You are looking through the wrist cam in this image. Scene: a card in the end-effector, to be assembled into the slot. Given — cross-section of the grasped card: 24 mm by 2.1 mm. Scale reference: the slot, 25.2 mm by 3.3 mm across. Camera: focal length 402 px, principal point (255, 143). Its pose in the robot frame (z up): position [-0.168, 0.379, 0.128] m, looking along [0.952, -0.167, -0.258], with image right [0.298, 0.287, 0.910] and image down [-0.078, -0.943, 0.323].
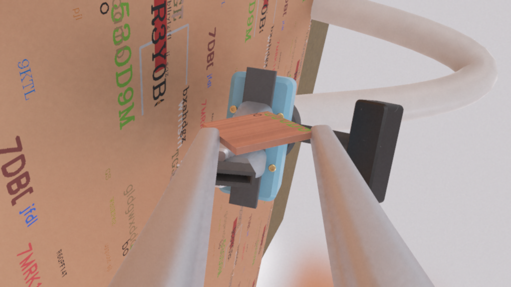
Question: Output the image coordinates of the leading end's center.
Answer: (236, 119)
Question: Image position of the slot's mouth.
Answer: (221, 177)
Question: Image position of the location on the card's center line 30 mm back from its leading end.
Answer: (273, 141)
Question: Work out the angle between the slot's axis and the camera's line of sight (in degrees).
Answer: 18.3 degrees
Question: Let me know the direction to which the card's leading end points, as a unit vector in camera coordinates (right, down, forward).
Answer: [-0.39, -0.25, 0.89]
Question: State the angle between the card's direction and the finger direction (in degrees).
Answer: 31.0 degrees
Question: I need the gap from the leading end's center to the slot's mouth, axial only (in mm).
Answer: 24.5 mm
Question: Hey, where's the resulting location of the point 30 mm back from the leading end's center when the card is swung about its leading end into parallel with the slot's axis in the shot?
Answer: (249, 137)
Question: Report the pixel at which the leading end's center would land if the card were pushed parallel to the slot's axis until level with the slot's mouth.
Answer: (228, 109)
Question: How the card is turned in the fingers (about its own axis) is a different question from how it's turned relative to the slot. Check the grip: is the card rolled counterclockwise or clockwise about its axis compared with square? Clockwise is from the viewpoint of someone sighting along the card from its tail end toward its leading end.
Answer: Counterclockwise
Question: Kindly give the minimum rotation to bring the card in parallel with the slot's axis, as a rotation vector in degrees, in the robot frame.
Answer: [1, -14, 1]
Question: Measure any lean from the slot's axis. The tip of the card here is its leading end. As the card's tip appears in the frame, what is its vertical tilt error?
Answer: Tip tilted up
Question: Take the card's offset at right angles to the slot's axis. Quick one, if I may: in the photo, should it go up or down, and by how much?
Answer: Down, 28.5 mm
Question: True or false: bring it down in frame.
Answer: True
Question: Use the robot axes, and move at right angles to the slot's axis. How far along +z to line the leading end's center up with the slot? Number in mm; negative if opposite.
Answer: 4.3
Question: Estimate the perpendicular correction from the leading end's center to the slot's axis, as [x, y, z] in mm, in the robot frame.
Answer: [2.3, -28.3, 4.3]
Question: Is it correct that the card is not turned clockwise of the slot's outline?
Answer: Yes
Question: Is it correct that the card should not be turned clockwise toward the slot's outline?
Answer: No
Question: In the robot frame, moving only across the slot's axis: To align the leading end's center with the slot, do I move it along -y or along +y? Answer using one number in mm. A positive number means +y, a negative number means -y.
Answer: -28.3
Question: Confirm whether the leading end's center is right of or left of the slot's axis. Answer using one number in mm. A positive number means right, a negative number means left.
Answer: 3.6
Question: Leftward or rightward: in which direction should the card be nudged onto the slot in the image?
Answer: Leftward
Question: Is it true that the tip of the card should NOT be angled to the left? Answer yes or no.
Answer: yes
